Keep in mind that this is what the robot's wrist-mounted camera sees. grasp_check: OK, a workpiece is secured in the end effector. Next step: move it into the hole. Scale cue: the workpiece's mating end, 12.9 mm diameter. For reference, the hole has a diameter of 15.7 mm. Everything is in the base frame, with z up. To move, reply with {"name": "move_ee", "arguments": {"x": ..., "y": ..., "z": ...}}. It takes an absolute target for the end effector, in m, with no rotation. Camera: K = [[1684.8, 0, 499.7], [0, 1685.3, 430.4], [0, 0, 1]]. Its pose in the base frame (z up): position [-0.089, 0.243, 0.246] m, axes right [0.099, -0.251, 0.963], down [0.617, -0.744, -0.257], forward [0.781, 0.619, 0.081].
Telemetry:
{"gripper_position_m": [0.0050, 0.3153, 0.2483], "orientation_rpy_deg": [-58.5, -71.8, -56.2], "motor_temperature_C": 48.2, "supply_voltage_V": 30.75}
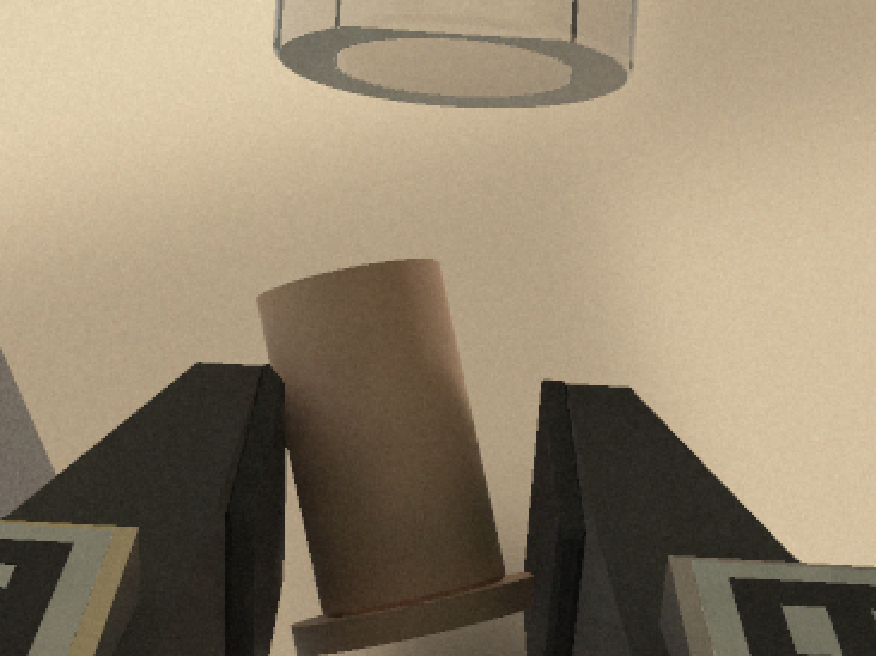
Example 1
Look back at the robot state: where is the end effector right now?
[0.0050, 0.3153, 0.2483]
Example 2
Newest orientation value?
[-58.5, -71.8, -56.2]
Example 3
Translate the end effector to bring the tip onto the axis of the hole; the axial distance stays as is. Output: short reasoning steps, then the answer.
Now at [0.0050, 0.3153, 0.2483]
Move by [-0.0046, -0.0061, 0.0058]
x: 0.0050 - 0.0046 = 0.0004
y: 0.3153 - 0.0061 = 0.3092
z: 0.2483 + 0.0058 = 0.2541
So: {"name": "move_ee", "arguments": {"x": 0.0004, "y": 0.3092, "z": 0.2541}}
